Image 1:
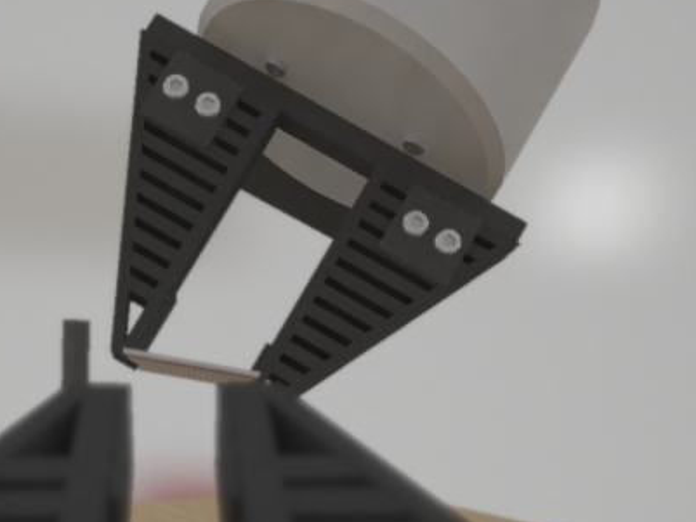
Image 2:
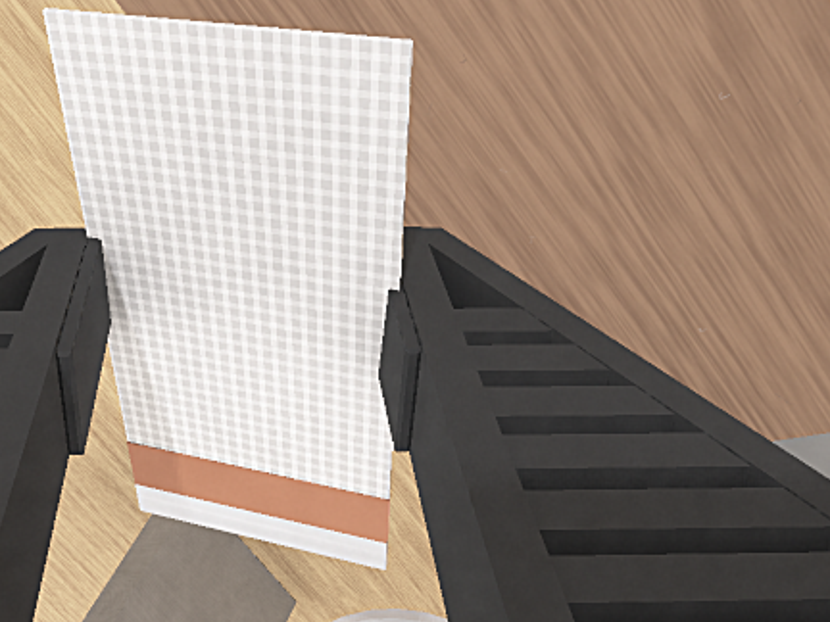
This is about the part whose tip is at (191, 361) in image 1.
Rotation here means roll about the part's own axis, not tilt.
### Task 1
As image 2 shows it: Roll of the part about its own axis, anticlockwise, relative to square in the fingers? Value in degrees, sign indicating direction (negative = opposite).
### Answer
-20
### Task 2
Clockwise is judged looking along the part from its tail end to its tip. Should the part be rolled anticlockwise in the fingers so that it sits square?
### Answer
yes
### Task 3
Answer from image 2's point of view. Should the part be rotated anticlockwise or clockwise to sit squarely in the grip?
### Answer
anticlockwise
